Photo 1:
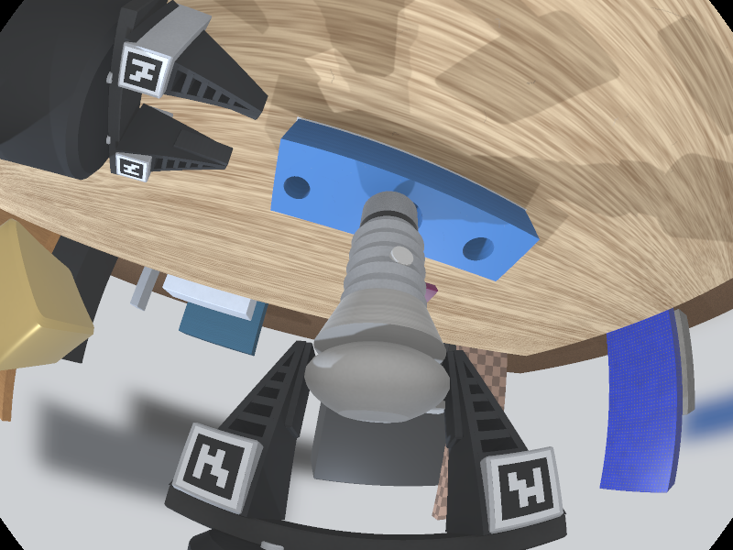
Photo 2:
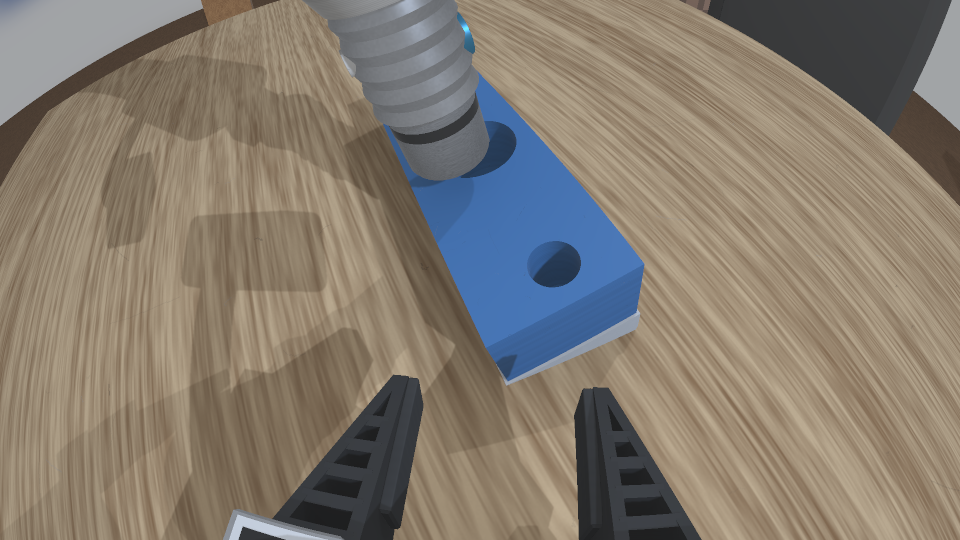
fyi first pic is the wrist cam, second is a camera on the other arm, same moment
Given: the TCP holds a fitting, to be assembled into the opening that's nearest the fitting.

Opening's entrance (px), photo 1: (396, 218)
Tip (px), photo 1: (389, 212)
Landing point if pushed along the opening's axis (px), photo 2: (457, 171)
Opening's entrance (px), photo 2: (475, 147)
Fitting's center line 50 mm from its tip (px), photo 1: (383, 308)
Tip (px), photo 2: (449, 150)
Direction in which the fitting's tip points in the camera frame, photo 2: [0.23, 0.50, 0.83]
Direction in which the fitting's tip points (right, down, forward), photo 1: [0.10, -0.77, 0.63]

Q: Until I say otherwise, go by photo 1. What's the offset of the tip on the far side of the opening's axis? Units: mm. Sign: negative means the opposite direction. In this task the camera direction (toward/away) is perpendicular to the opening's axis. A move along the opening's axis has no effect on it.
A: -11

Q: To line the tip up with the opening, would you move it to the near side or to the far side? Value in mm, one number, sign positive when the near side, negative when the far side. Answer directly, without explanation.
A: -11
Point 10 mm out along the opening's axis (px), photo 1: (395, 232)
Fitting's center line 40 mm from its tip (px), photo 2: (400, 31)

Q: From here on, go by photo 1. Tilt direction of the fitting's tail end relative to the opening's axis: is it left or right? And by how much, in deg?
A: Left, 1.0°

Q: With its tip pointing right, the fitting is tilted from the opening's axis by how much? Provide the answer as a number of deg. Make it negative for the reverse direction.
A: 1.0
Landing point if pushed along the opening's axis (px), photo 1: (390, 201)
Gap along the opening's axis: 9 mm
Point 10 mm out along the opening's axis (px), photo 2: (466, 123)
